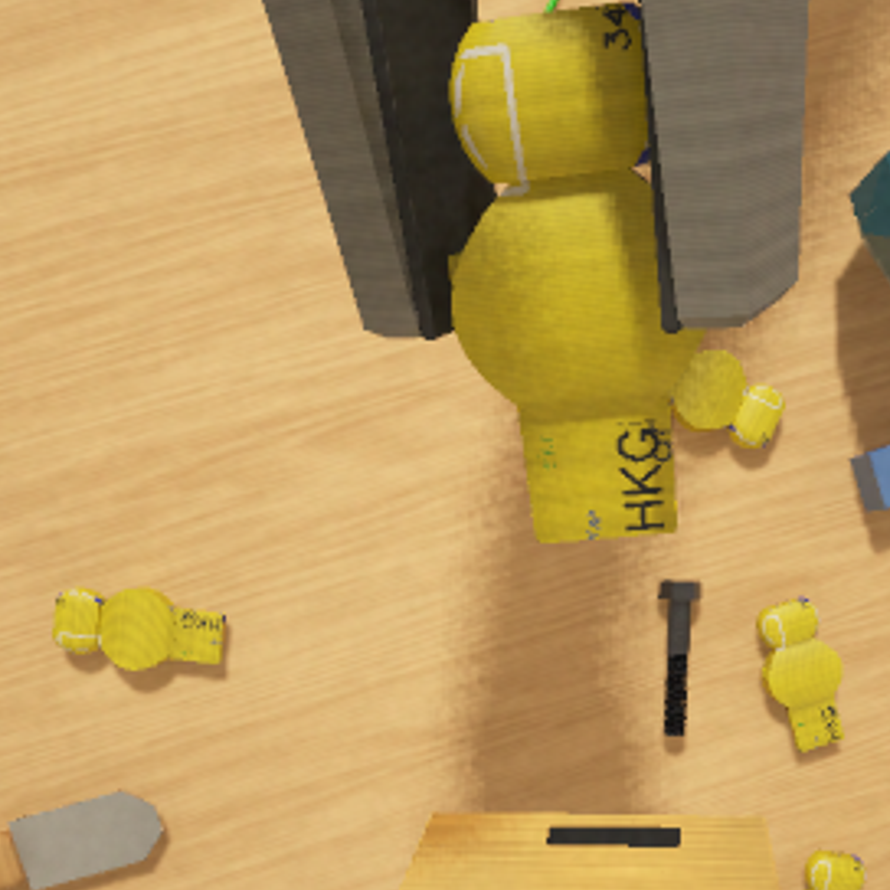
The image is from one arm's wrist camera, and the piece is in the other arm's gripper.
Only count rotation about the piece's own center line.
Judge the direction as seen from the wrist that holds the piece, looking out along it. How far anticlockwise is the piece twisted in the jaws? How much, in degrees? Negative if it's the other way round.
21
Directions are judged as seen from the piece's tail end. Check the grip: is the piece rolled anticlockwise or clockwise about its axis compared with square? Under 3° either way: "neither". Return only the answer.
Anticlockwise
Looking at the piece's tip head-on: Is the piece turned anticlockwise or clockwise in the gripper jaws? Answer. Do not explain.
Clockwise
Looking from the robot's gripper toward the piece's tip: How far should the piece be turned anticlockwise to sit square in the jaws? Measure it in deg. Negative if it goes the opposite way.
-21
